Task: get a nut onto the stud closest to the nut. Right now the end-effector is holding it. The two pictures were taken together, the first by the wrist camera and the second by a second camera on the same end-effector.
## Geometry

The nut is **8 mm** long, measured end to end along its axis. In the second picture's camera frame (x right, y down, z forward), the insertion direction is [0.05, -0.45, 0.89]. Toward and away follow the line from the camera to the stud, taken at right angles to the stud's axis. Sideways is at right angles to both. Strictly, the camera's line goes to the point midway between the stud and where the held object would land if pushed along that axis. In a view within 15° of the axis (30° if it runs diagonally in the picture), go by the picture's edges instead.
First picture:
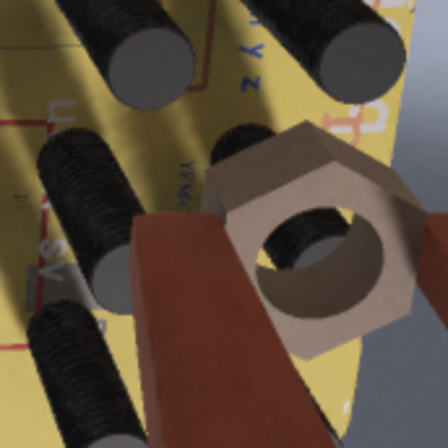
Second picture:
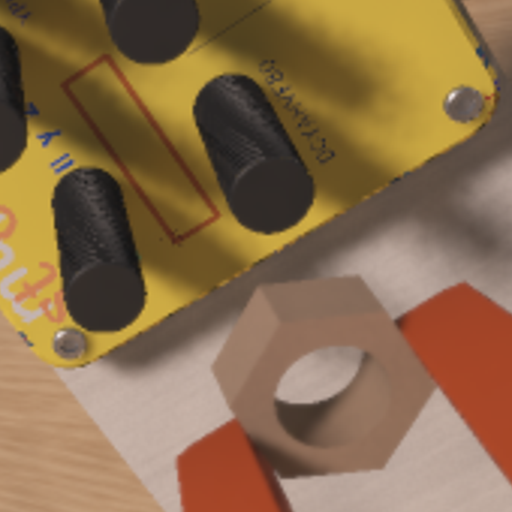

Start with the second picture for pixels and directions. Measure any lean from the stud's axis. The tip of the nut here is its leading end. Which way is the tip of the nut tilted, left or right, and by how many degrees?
Left, 3.8 degrees
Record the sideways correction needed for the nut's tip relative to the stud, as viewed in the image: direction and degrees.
Right, 3.8°
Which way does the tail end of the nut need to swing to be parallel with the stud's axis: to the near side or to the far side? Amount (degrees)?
0.6° to the far side
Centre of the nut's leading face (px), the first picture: [292, 216]
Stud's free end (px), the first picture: [151, 69]
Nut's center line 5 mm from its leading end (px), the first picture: [308, 244]
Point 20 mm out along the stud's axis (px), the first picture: [205, 147]
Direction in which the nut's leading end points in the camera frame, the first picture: [0.00, -0.41, 0.91]
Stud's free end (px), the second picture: [272, 197]
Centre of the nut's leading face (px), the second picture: [307, 355]
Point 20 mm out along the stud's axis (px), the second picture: [307, 271]
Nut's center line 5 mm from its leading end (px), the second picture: [322, 379]
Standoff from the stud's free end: 34.7 mm
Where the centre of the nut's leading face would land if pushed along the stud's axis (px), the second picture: [246, 212]
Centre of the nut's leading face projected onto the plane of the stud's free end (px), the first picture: [183, 68]
